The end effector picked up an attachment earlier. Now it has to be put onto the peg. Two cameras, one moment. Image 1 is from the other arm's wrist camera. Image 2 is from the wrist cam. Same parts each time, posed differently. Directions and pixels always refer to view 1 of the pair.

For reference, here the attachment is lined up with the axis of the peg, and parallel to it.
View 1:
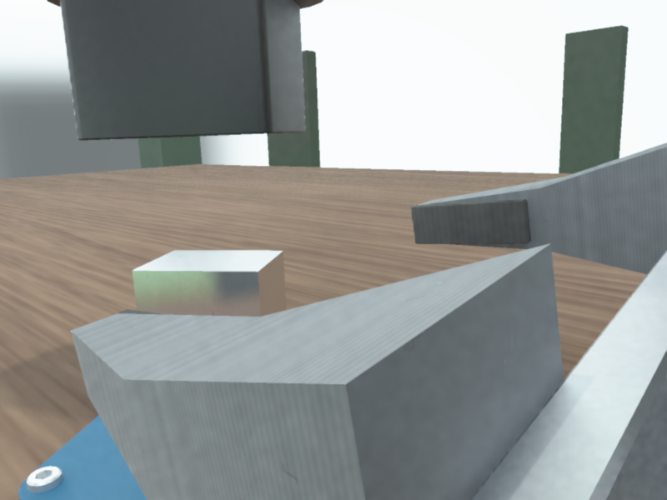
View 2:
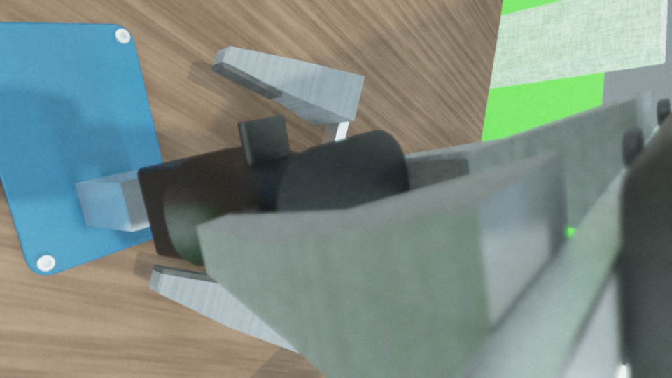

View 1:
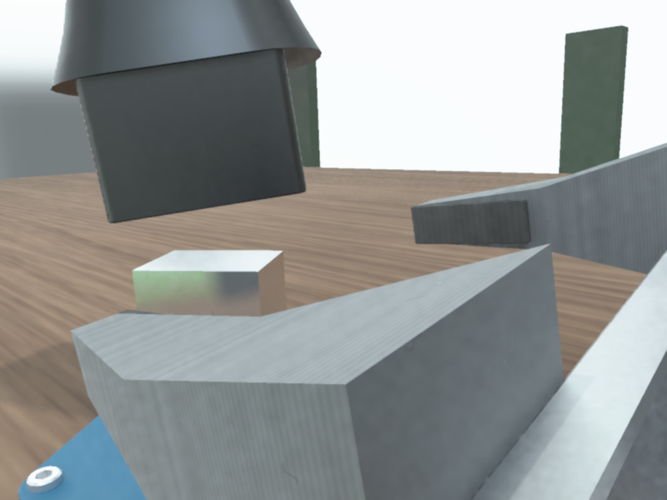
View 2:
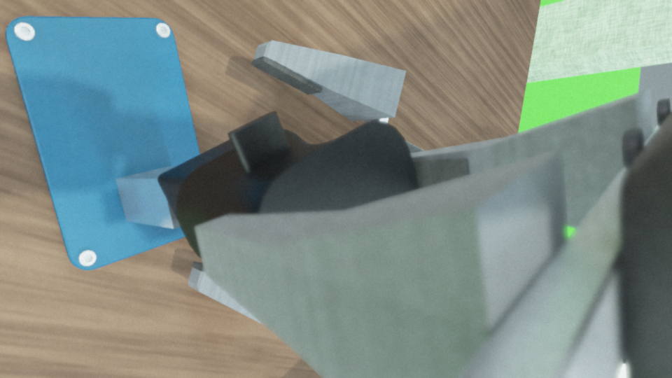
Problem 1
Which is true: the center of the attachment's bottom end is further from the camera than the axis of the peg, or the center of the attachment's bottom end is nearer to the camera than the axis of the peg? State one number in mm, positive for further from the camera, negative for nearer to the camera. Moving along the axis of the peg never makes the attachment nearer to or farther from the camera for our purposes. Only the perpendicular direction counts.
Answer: +1
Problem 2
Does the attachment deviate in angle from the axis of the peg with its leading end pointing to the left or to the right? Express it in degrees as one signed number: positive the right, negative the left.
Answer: +6
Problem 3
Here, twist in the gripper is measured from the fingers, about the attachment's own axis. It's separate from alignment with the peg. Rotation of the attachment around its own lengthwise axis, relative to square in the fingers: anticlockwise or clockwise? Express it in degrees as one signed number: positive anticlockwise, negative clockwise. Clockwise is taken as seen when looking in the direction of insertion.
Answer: +14
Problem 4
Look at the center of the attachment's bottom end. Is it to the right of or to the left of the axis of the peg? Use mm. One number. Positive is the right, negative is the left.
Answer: +2
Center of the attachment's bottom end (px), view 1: (217,200)

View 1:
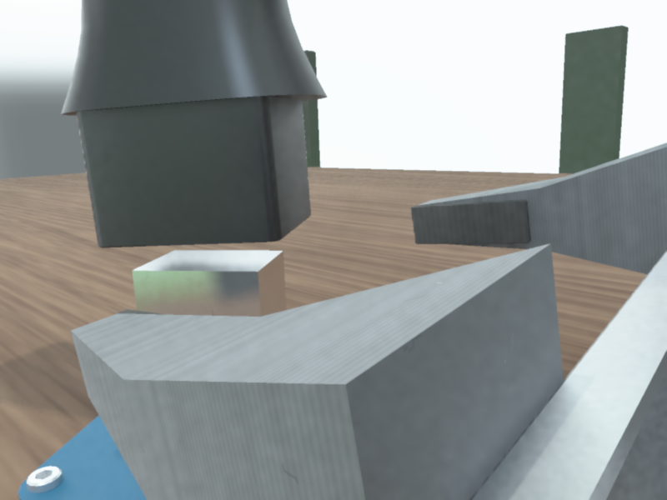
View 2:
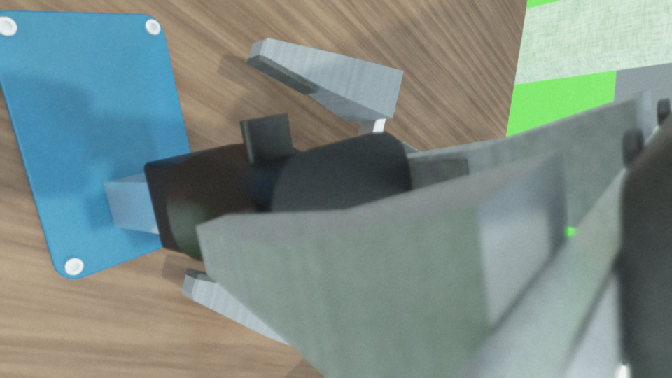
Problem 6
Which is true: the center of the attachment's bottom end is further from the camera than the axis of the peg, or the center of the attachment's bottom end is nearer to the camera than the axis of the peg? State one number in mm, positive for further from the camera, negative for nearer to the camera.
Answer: +2
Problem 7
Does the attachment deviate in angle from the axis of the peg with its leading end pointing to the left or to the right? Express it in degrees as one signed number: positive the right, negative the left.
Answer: +2
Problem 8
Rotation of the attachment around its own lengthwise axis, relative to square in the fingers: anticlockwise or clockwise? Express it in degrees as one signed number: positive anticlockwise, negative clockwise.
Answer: 0
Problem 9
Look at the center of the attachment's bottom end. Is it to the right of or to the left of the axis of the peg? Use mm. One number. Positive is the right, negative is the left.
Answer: +1
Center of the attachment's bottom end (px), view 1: (213,230)
